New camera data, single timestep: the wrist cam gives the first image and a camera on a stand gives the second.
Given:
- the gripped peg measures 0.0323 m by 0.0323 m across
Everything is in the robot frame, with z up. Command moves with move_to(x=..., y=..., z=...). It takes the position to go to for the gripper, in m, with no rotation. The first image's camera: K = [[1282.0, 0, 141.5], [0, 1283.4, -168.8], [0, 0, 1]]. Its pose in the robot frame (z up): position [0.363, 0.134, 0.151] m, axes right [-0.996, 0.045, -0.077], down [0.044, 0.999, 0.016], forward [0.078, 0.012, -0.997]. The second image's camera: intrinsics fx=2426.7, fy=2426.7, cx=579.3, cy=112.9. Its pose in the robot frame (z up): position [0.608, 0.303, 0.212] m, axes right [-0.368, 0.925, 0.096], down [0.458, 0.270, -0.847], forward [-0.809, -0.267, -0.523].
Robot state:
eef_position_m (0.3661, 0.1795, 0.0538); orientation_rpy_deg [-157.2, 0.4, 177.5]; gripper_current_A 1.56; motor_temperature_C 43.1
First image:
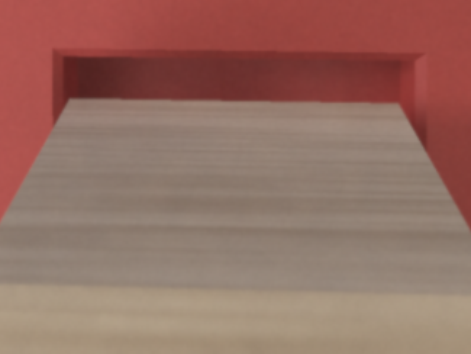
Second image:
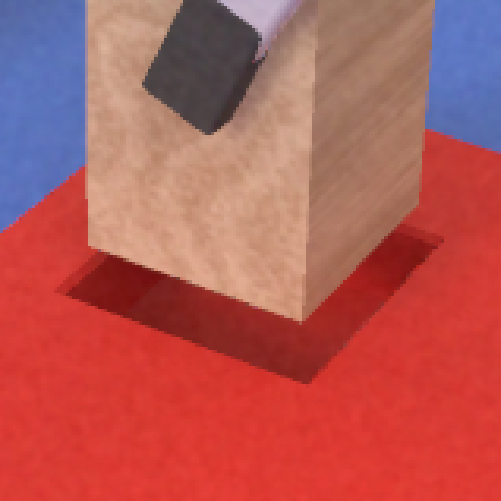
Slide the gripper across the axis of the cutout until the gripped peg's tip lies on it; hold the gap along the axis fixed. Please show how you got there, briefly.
Now at (0.3661, 0.1795, 0.0538)
Move by (-0.0005, -0.0004, 0.0000)
x: 0.3661 - 0.0005 = 0.3656
y: 0.1795 - 0.0004 = 0.1791
z: 0.0538 + 0.0000 = 0.0538
Final answer: move_to(x=0.3656, y=0.1791, z=0.0538)
